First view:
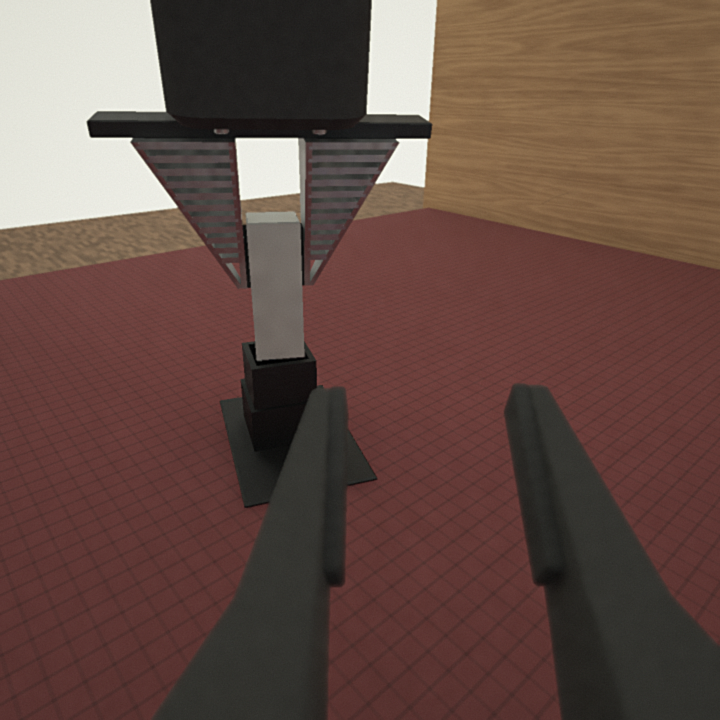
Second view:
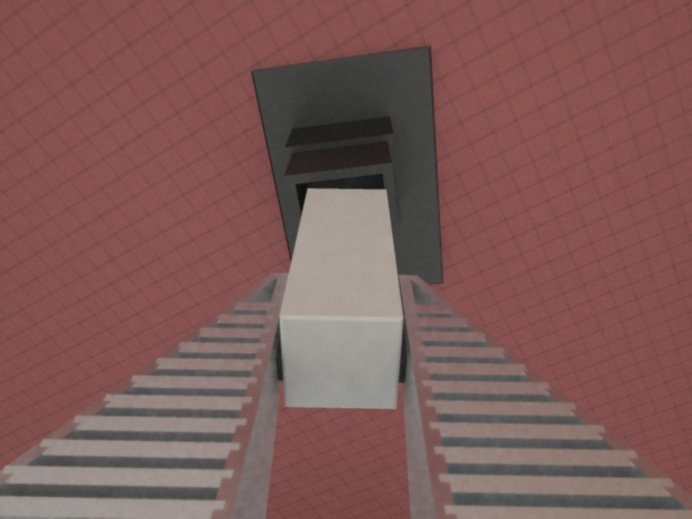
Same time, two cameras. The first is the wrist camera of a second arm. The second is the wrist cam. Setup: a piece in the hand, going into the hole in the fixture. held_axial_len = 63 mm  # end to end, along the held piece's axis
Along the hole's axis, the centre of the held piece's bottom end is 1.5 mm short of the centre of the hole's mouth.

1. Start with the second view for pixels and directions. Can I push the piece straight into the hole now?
Not yet. Roll the piece 8° counterclockwise, as seen from its back end. Then push it straight in.
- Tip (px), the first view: (279, 349)
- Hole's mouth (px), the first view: (277, 351)
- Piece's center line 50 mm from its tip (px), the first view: (273, 246)
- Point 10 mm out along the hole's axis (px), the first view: (276, 332)
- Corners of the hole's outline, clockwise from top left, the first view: (247, 344), (297, 338), (309, 358), (256, 366)
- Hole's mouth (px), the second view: (344, 218)
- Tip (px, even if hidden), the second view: (346, 224)
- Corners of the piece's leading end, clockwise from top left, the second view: (309, 189), (384, 190), (381, 256), (311, 255)
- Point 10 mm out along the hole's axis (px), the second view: (343, 234)
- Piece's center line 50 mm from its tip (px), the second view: (342, 326)
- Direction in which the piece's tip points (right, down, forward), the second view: [0.02, -0.48, 0.88]
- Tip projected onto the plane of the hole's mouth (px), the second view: (346, 221)
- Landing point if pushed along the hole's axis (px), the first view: (279, 352)
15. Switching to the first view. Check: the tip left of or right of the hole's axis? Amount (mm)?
Right, 0.7 mm
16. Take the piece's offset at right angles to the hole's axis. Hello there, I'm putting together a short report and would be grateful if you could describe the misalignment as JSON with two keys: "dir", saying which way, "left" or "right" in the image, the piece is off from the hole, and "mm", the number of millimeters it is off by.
{"dir": "right", "mm": 0.7}
